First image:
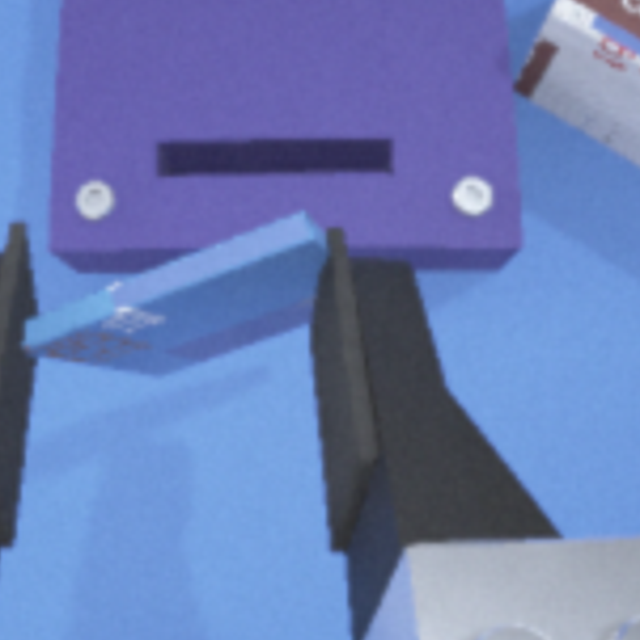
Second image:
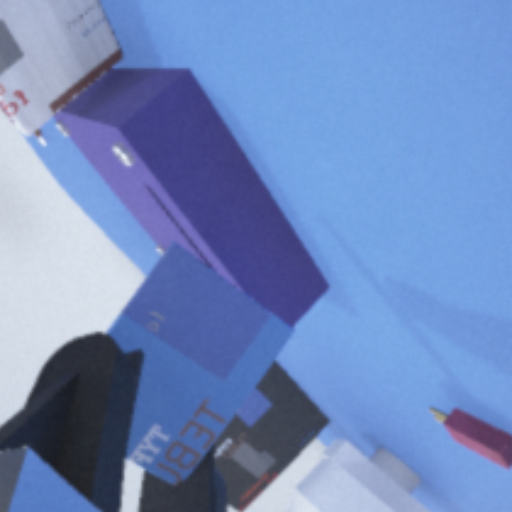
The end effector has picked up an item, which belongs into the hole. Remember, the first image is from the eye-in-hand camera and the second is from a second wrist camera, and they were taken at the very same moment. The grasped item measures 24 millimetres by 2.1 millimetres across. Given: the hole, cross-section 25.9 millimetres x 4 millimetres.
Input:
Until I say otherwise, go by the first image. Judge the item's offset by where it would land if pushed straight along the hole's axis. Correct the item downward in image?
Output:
No
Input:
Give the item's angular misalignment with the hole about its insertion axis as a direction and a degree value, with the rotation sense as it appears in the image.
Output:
anticlockwise 18 deg
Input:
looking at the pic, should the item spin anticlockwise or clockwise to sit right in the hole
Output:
clockwise
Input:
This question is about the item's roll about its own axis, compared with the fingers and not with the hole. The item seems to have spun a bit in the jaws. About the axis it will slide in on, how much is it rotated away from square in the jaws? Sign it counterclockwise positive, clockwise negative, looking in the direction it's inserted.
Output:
18°
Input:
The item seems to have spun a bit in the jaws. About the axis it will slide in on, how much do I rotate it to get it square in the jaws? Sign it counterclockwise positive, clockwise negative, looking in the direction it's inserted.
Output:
-18°
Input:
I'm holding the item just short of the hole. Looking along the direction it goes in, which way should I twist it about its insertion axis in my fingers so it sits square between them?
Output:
Clockwise
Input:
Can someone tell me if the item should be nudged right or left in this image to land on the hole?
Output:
It should be nudged right.
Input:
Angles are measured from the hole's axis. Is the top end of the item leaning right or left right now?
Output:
Left
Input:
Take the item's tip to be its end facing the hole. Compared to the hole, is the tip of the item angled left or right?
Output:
Right.
